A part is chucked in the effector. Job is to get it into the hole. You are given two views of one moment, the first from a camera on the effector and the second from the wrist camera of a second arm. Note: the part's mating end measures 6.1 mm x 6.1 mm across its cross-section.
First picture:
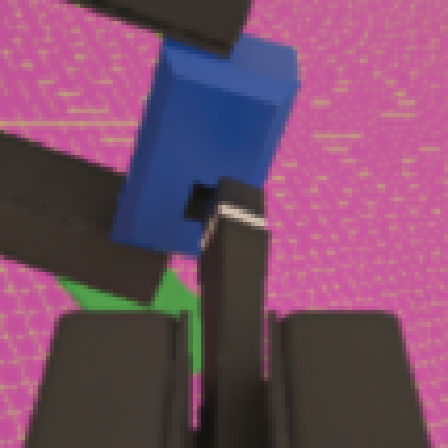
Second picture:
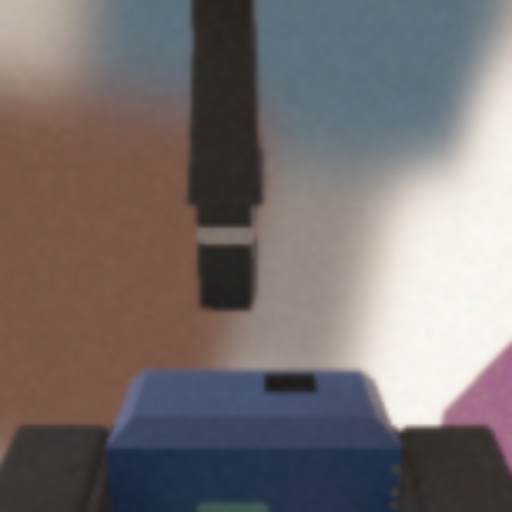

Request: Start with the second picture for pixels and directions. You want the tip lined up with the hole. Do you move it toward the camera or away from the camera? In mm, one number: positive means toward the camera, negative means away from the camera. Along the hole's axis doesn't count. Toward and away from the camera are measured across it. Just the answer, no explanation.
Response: 1.7
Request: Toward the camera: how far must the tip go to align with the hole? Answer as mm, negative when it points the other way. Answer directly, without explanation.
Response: 1.7
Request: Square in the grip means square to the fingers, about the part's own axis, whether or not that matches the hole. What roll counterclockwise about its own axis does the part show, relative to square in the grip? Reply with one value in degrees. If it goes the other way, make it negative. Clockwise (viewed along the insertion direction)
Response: -22.2
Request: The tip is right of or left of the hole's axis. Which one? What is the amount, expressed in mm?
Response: 7.4 mm left
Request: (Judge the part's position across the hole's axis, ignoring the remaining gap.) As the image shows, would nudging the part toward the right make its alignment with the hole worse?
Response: No
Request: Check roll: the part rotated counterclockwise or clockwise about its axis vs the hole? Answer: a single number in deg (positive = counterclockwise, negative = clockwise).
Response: -5.7
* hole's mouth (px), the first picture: [208, 205]
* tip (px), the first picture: [234, 199]
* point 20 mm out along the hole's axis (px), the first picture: [203, 287]
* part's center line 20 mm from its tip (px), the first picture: [232, 289]
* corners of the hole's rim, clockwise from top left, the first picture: [193, 181], [236, 192], [223, 228], [181, 217]
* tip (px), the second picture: [229, 303]
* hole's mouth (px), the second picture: [290, 382]
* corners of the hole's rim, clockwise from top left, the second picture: [263, 373], [314, 373], [318, 393], [264, 393]
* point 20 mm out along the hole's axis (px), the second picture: [293, 216]
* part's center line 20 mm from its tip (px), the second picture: [226, 123]
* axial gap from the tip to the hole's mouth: 9.5 mm
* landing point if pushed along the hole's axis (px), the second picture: [230, 377]
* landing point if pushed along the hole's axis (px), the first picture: [235, 165]
